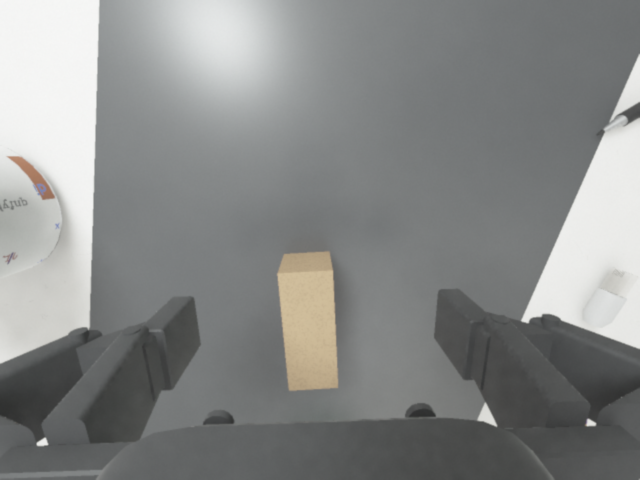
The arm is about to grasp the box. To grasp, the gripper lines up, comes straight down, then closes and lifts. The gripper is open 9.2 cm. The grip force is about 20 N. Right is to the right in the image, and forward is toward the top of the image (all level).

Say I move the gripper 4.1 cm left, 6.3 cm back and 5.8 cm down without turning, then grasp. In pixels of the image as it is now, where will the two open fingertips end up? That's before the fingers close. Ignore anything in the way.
(179, 362) and (324, 358)

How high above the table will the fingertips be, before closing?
1.2 cm

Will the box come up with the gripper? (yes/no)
no
